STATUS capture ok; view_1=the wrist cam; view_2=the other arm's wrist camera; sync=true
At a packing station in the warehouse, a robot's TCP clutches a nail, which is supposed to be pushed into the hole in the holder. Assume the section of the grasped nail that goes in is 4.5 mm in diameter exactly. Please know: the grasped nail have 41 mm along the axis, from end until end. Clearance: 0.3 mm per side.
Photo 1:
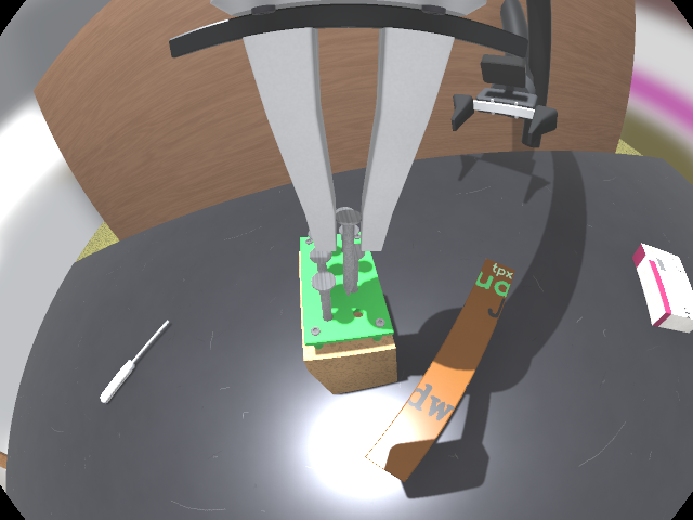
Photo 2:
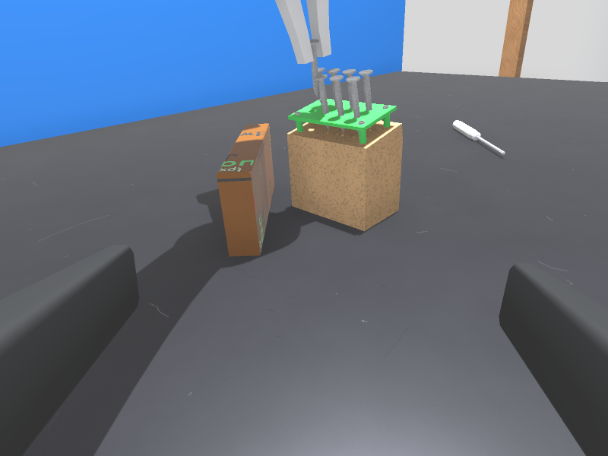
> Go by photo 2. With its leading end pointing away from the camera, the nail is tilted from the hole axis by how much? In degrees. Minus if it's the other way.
6

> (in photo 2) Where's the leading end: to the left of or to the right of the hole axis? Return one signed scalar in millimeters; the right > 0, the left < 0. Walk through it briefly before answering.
Leading end at (317, 97), hole at (311, 110)
Gap along the axis ≈ 9.6 mm
Pushed straight in, it lands at (319, 109)
Its miss has a component of 7.4 px to the right
Scale that way ≈ 1.28 px/mm
Offset = 7.4 / 1.28 = 5.8 mm
So: 5.8

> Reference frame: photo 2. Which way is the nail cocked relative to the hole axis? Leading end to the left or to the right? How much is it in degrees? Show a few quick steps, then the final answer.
Leading end at (317, 97)
30 mm back along its center line: (313, 57)
If it were straight, that would be at (310, 56)
The difference has a component of 2.9 px to the right
At about 1.38 px/mm, that's 2.9 / 1.38 = 2.1 mm
Its back end leans asin(2.1 / 30) = 4° that way, so its leading end points to the left
So: left, 4 degrees
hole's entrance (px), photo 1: (358, 313)
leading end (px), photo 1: (348, 296)
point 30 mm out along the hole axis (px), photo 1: (360, 271)
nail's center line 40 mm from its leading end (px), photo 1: (348, 218)
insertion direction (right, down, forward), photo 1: [0.00, 0.70, 0.72]
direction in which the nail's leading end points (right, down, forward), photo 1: [0.00, 0.78, 0.63]
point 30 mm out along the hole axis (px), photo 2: (305, 71)
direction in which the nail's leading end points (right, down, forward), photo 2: [0.10, 0.76, 0.64]
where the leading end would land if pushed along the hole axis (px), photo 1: (348, 307)

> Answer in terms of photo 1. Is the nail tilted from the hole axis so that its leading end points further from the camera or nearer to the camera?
nearer

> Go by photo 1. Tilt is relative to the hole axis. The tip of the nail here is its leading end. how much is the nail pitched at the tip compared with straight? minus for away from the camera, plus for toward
+7°

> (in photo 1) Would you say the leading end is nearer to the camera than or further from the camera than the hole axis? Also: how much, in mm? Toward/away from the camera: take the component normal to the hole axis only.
further, 3.0 mm

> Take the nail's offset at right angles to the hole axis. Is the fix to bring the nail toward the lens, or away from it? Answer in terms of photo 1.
Toward the lens, 3.0 mm.
